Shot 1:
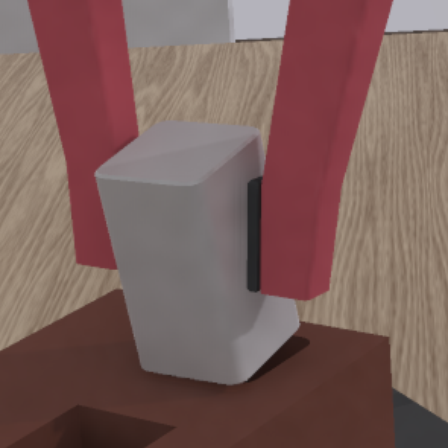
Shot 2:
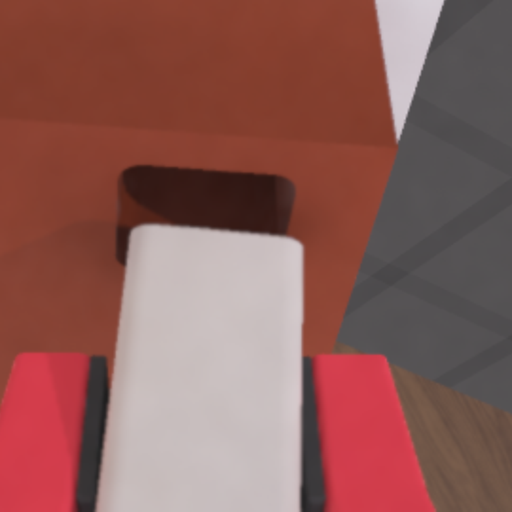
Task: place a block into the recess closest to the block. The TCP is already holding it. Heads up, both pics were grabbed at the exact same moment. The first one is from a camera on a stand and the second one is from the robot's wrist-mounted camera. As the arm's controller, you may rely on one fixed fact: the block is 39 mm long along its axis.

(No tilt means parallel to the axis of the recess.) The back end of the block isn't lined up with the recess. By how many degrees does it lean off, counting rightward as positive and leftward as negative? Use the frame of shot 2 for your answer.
-2°

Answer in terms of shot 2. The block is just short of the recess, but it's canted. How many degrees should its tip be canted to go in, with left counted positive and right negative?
+2°

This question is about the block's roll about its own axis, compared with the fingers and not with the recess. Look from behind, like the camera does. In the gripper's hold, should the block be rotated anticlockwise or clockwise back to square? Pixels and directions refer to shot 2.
It should be rotated anticlockwise by 4 degrees.

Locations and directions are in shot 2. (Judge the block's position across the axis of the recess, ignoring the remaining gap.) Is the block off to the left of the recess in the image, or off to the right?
It's off to the right.

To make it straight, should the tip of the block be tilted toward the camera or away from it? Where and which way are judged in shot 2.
The tip should be tilted 10° away from the camera.

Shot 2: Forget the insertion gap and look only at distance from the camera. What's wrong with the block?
Too far from the camera.

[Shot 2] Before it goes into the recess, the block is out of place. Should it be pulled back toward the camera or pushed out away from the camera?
Pulled back

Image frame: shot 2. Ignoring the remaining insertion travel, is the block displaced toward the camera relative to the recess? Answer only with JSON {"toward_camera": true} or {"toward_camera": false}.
{"toward_camera": false}
